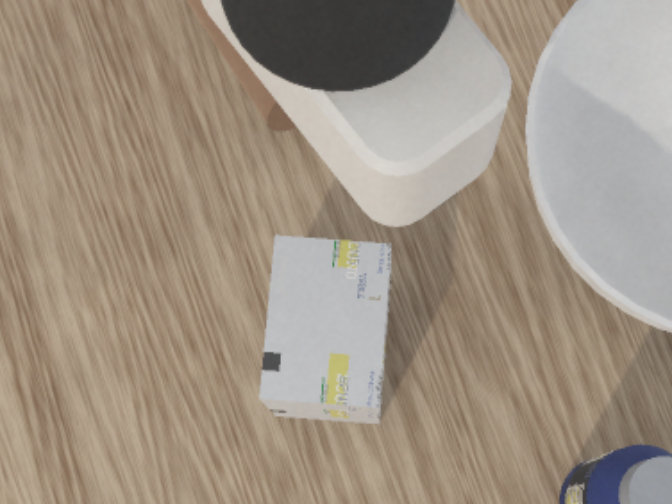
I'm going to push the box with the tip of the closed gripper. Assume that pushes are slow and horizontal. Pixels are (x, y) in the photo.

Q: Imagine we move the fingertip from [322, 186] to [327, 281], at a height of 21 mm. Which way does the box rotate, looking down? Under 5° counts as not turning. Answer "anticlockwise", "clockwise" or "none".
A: none
